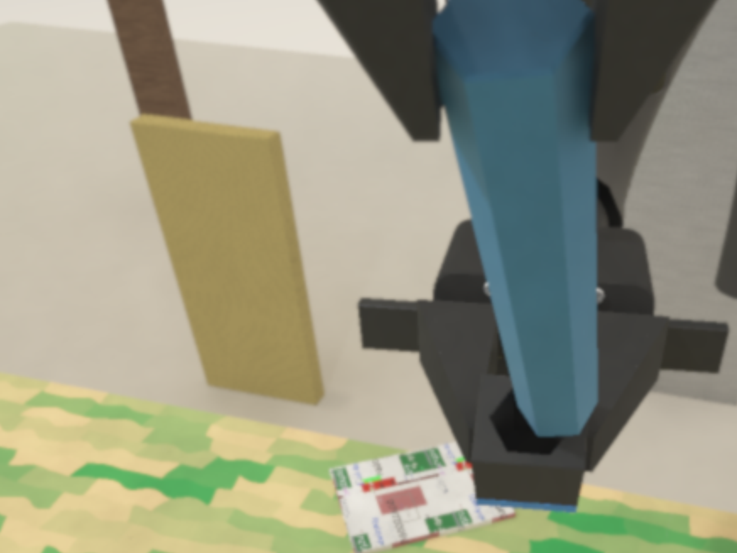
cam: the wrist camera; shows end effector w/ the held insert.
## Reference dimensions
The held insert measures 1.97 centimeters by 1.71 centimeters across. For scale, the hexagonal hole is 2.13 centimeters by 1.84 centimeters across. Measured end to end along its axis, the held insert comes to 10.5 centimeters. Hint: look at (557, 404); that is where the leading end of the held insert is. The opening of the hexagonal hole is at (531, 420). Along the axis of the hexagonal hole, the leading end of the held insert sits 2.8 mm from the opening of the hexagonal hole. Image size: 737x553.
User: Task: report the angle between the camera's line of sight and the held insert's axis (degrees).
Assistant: 25 degrees
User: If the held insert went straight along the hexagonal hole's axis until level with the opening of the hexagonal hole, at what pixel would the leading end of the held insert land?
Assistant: (557, 410)
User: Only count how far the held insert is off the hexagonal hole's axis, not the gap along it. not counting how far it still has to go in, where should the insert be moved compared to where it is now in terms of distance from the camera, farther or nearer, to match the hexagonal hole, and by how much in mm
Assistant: nearer, 3.4 mm
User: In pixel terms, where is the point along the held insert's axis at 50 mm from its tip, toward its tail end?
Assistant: (543, 291)
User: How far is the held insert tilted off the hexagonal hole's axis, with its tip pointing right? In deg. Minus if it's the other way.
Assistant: 6
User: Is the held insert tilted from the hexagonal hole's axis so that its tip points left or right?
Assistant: Right
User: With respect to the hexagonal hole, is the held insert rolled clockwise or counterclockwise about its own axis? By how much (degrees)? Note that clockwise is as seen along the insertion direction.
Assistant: Counterclockwise, 5 degrees
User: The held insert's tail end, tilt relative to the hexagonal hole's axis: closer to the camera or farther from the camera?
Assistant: Closer
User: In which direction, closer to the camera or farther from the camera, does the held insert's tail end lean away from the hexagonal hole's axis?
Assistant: Closer
